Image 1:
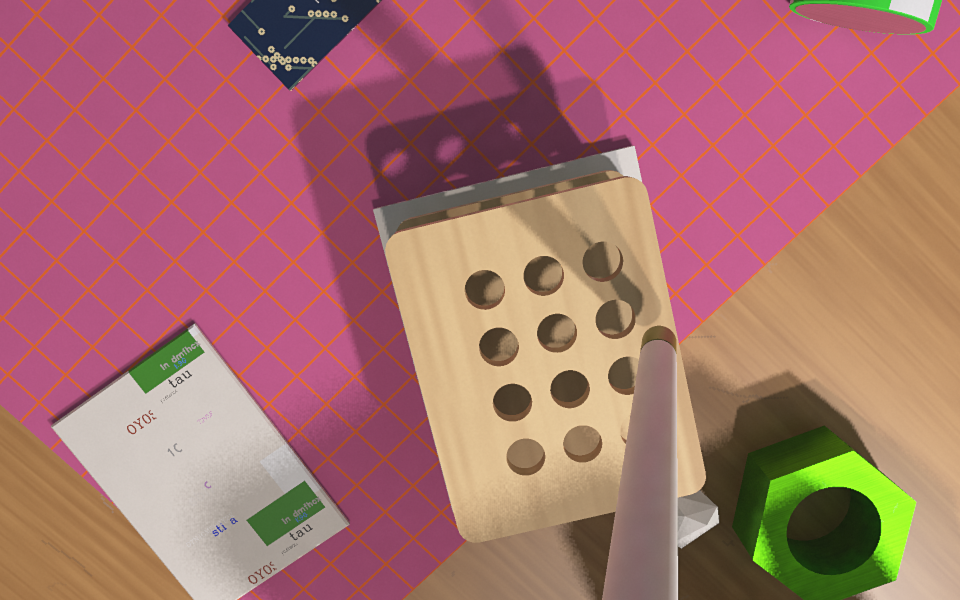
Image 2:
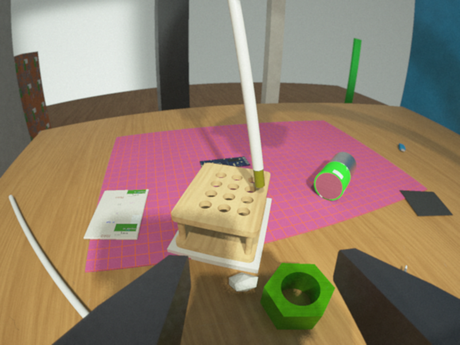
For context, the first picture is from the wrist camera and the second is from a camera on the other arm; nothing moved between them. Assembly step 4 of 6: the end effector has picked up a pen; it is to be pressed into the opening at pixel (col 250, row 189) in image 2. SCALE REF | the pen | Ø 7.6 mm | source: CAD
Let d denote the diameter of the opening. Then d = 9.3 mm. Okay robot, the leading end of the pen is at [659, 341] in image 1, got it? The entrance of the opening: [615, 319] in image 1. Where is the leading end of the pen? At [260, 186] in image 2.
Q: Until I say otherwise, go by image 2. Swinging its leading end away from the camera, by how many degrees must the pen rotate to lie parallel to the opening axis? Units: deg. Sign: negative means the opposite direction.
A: 4
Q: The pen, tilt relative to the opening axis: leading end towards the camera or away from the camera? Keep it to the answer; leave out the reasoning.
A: towards
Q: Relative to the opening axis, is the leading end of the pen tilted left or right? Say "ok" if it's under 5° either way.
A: right
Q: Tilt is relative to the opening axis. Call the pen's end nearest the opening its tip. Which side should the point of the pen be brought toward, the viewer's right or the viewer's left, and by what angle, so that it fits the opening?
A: The viewer's left, 11°
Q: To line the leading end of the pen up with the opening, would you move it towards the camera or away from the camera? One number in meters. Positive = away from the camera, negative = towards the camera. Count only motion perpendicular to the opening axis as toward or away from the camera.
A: 0.0060
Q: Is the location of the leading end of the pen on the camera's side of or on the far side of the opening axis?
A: camera's side
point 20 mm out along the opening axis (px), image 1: [629, 339]
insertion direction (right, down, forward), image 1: [0.00, -0.19, 0.98]
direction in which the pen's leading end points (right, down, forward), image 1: [0.20, -0.19, 0.96]
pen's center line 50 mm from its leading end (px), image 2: [252, 120]
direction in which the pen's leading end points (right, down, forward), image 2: [0.15, 0.89, 0.43]
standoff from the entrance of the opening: 0.0077 m
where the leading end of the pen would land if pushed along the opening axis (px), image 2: [259, 194]
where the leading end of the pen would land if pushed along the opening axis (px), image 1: [652, 333]
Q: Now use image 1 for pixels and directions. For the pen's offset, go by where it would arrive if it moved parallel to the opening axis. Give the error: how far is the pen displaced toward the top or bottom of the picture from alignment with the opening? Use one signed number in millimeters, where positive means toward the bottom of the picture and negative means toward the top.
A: +3.3 mm
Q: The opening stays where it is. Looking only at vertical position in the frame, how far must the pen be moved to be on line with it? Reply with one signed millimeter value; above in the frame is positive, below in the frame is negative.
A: +3.3 mm
